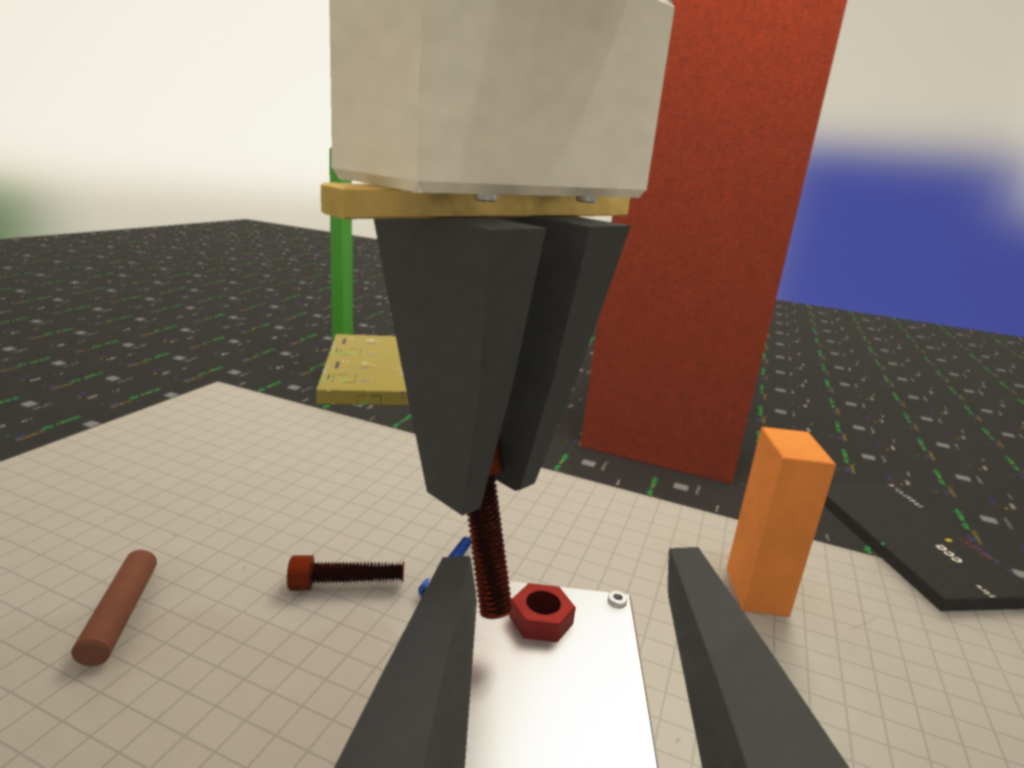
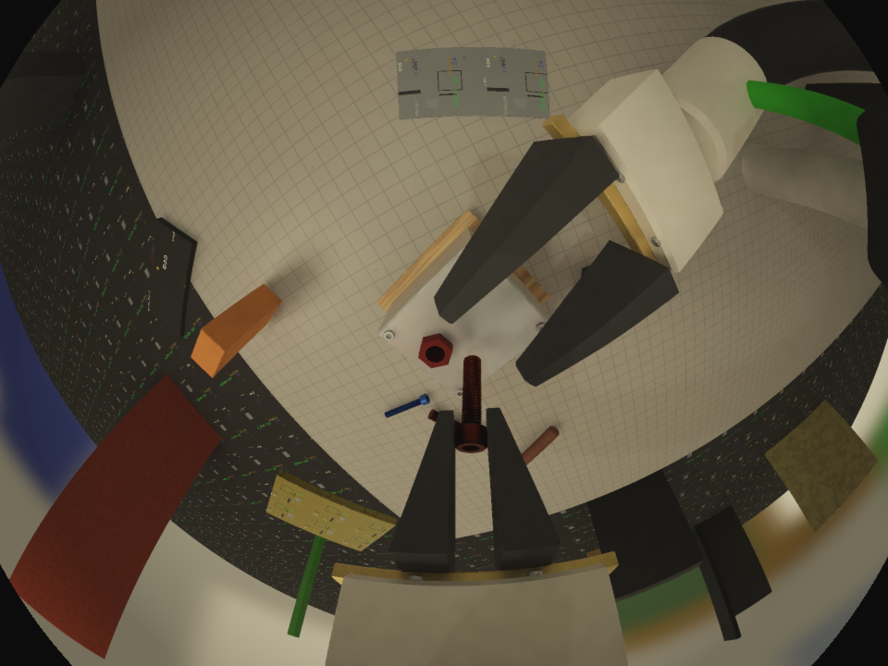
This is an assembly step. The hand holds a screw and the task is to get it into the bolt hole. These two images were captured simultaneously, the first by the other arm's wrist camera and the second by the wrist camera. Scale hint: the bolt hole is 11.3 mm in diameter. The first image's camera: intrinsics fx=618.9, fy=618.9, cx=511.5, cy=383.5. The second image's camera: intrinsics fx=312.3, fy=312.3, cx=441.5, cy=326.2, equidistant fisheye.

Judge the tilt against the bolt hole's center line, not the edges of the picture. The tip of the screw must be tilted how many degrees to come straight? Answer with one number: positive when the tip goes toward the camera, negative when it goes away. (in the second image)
-20.7°
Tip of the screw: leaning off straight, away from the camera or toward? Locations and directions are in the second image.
Toward
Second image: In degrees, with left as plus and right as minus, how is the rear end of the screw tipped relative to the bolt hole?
+1.9°
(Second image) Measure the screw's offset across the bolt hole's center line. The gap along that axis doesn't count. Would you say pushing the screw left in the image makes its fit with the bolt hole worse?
No
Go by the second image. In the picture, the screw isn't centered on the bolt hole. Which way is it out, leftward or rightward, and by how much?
Rightward, 20.8 mm
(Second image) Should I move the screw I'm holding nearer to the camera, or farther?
I should move it farther.
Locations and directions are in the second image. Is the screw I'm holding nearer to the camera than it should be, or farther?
It's nearer than it should be.
